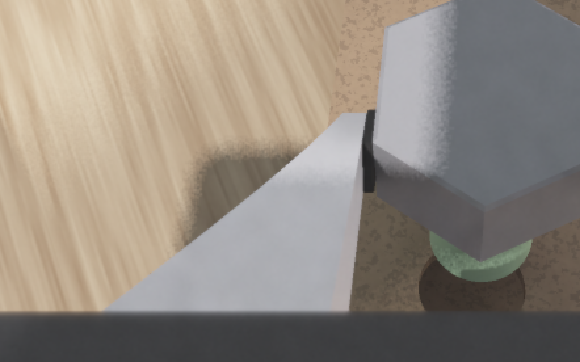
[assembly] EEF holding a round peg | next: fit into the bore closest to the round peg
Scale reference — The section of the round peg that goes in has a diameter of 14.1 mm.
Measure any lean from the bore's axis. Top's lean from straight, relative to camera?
7° toward the camera.
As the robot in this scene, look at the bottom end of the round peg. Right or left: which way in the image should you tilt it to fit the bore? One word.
left
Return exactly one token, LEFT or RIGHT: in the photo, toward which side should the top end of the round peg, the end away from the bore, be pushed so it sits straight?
RIGHT
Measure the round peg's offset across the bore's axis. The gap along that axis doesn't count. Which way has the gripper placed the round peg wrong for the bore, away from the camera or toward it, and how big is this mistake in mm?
Away from the camera, 6.8 mm.
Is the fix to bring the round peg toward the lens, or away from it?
Toward the lens, 6.8 mm.
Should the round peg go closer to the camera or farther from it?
Closer
